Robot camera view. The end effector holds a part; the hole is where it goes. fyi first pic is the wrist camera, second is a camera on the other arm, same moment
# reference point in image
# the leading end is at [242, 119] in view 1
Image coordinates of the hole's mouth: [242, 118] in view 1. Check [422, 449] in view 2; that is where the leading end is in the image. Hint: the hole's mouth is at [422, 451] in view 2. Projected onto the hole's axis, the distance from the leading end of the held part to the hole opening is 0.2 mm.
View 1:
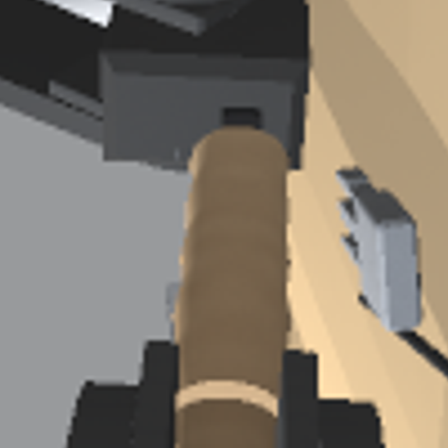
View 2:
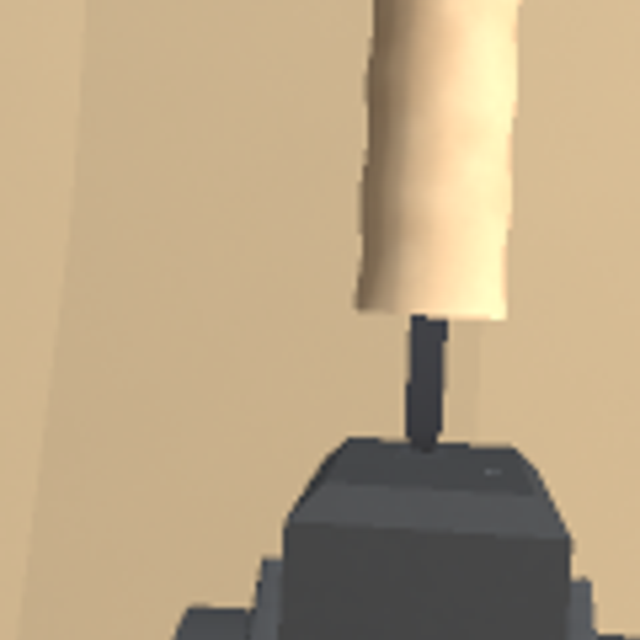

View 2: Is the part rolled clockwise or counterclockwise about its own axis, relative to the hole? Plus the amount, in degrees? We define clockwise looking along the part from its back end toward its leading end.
Can't tell exactly from this view: somewhere between 14.0 degrees clockwise and 15.0 degrees counterclockwise. A closer look or another angle would help.

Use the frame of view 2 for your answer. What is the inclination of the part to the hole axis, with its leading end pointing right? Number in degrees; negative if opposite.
0.0
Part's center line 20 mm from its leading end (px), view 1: [236, 240]
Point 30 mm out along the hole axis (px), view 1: [232, 316]
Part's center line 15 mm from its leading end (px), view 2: [434, 210]
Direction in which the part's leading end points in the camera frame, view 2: [-0.05, 1.00, -0.01]
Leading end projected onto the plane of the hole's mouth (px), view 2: [422, 451]
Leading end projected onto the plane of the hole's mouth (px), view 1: [242, 118]
